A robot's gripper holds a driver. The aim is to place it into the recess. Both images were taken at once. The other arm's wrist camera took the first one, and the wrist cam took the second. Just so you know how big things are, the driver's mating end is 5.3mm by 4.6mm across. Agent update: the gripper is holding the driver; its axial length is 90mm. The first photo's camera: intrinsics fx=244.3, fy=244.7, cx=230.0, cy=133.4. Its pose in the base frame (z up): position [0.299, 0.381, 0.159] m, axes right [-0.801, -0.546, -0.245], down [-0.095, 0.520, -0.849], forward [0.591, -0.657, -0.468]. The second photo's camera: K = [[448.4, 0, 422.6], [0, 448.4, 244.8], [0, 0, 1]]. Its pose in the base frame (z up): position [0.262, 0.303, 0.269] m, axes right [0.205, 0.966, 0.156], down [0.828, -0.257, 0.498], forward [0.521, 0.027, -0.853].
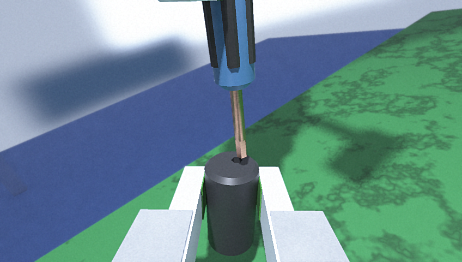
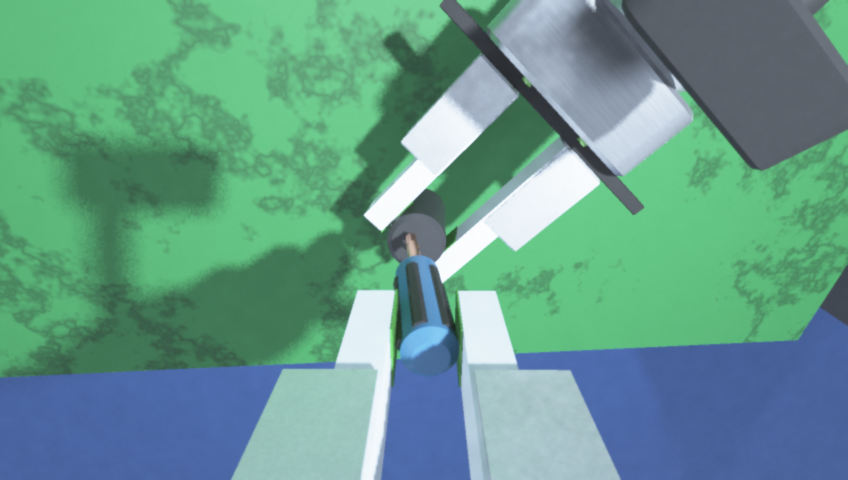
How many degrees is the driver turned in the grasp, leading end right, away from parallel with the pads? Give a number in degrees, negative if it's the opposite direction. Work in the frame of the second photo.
-5
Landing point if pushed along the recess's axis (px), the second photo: [412, 233]
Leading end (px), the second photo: [411, 237]
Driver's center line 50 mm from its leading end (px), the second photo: [419, 289]
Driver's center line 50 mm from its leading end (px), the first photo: [232, 50]
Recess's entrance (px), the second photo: [407, 244]
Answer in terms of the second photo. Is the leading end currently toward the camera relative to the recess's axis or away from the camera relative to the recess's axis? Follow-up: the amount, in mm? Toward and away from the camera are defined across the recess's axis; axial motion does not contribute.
Toward, 6 mm
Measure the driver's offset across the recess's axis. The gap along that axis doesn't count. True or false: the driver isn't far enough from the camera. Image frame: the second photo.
True
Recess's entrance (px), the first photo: [236, 159]
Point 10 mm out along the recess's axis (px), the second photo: [405, 252]
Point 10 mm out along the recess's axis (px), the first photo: [237, 143]
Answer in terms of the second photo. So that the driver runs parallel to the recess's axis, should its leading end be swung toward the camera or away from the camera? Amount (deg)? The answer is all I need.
0°
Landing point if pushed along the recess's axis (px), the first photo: [241, 166]
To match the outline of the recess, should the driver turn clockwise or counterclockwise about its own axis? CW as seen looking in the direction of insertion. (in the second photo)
Clockwise
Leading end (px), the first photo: [242, 155]
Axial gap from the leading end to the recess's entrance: 6 mm
